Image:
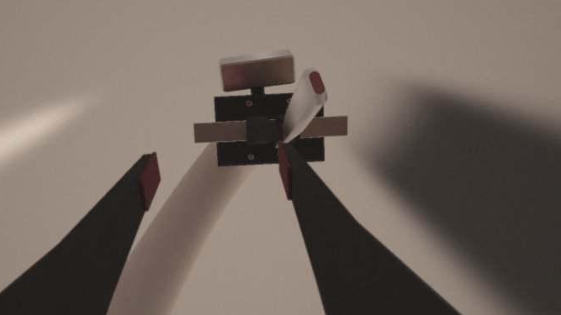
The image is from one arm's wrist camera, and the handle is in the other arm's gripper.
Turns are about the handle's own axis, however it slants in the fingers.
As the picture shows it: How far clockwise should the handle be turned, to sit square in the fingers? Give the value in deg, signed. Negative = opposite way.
16
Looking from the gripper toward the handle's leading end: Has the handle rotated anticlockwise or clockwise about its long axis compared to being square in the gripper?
Clockwise
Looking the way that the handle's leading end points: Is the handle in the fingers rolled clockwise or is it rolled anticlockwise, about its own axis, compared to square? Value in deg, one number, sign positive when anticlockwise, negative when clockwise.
-16
